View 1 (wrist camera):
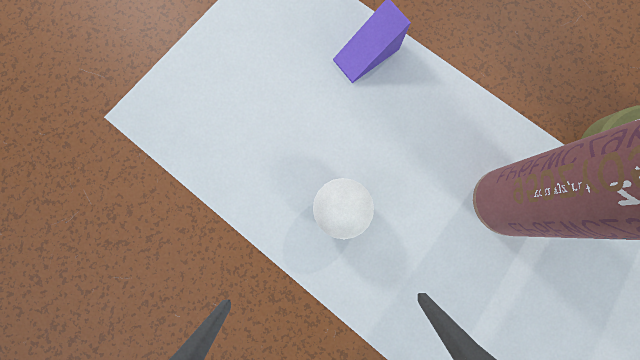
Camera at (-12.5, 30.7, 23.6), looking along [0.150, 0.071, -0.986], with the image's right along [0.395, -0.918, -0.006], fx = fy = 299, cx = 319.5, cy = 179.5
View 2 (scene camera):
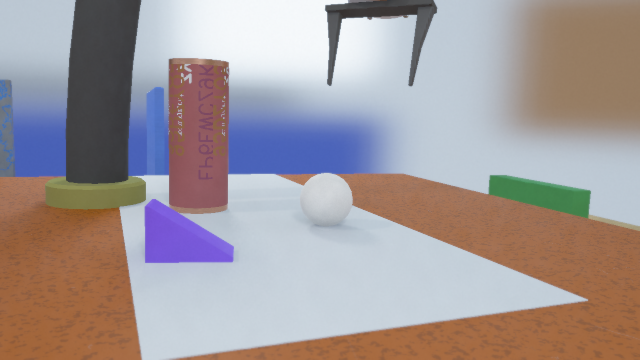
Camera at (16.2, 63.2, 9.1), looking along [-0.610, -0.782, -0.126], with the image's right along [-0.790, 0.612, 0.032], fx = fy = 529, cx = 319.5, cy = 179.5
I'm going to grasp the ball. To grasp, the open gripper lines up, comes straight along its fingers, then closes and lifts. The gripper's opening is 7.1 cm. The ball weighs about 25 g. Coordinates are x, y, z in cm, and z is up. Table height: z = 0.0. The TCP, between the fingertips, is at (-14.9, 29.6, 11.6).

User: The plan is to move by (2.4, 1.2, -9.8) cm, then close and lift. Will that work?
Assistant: No
